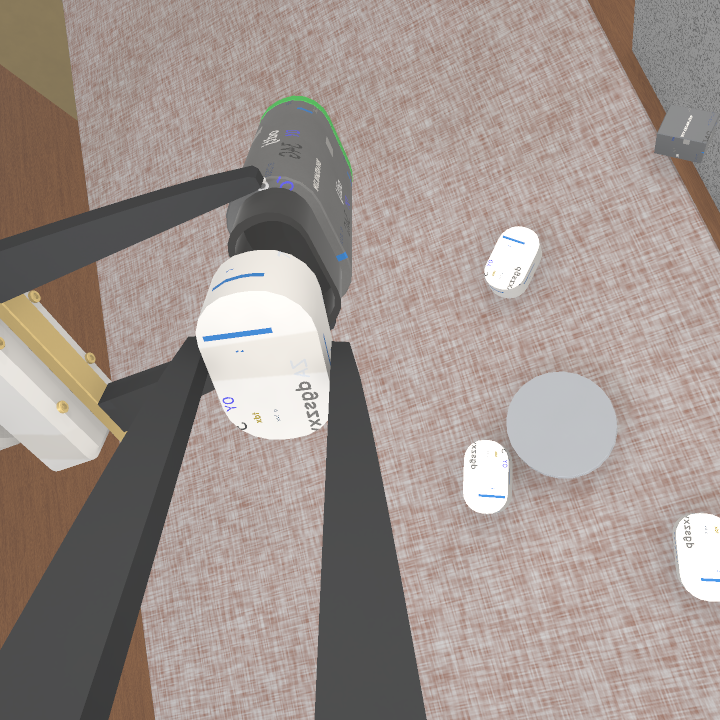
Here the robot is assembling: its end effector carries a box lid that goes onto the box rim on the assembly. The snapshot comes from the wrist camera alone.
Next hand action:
Twist the box lid 15° counterclockwise, as seen from its tail end. Move the box lid 0.7 mm right and 2.3 mm closer to the camera. Then guide it straight on.
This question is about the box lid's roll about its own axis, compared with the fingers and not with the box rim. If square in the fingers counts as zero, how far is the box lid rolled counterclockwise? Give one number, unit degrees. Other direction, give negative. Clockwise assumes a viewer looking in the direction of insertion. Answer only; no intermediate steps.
+12
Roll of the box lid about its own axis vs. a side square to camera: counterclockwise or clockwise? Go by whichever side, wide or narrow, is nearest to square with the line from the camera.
Counterclockwise
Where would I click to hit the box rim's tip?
(286, 277)
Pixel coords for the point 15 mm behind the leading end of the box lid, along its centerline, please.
(270, 357)
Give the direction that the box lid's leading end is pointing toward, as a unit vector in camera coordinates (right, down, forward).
[-0.01, -0.62, 0.79]
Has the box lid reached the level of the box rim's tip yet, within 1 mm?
No
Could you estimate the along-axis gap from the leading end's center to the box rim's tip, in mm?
25.0
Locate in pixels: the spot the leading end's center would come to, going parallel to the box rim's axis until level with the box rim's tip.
(283, 283)
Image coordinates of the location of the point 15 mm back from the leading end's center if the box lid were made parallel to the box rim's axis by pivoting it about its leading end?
(270, 357)
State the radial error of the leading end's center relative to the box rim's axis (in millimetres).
2.4
